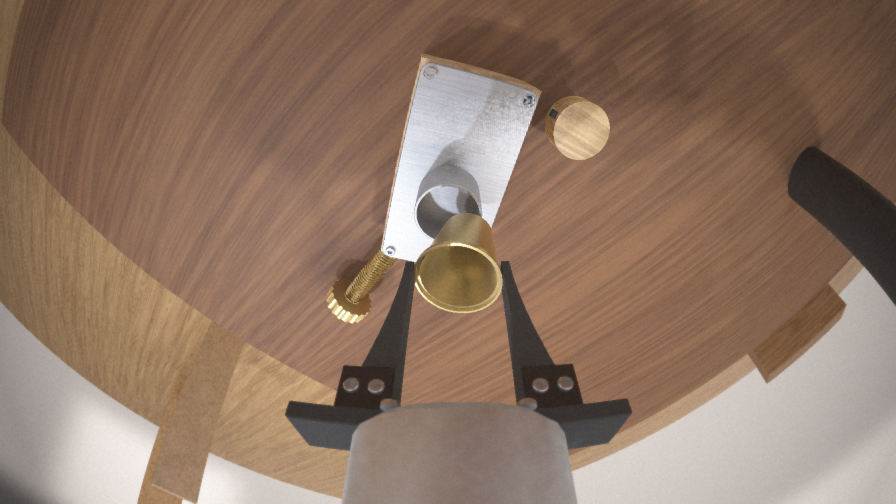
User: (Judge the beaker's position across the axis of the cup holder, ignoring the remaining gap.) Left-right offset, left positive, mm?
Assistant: -10.4 mm
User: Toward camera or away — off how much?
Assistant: 10.5 mm away from the camera.
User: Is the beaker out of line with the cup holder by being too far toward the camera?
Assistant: No
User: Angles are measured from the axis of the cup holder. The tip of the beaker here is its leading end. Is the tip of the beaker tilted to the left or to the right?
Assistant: The tip is tilted to the right.
